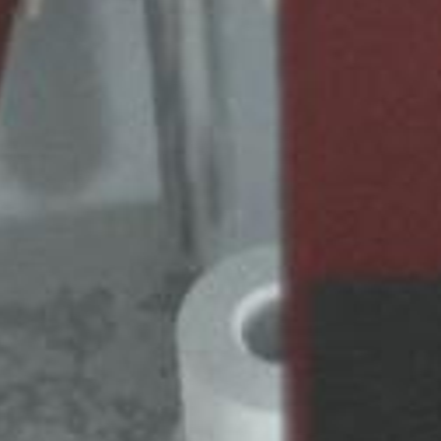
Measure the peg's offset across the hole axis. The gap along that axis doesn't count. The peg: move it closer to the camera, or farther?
Closer

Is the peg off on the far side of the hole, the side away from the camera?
Yes

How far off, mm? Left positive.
6.6 mm

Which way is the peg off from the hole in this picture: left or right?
left
